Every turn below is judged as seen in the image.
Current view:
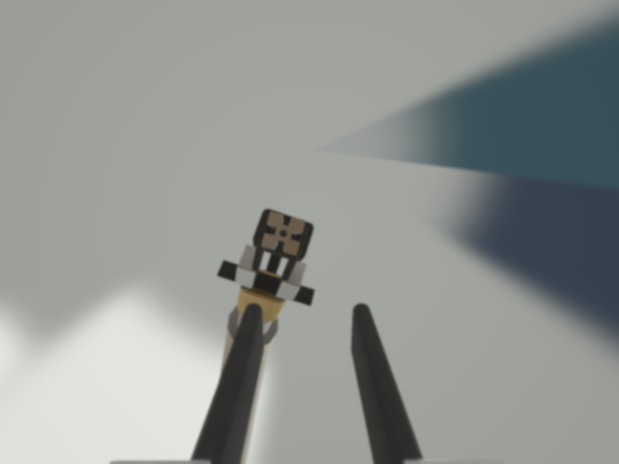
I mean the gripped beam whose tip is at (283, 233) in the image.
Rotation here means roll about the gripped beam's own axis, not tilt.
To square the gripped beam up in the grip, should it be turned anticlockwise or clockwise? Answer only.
clockwise
